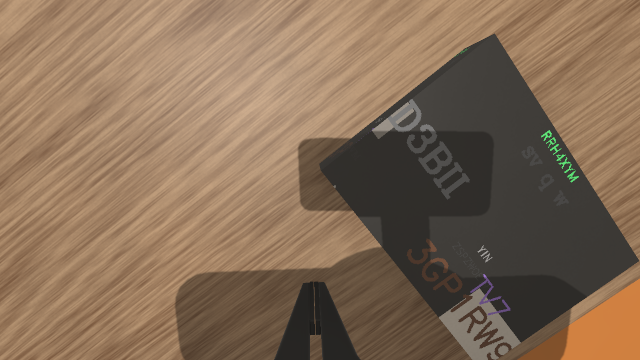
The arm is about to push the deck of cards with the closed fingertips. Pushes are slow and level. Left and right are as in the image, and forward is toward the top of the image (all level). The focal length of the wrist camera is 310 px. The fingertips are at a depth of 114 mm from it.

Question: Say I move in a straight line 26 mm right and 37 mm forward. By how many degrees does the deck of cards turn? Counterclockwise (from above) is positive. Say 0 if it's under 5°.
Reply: -18

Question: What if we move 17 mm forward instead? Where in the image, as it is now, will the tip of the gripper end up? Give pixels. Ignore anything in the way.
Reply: [313, 244]

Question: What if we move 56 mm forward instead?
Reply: [313, 134]
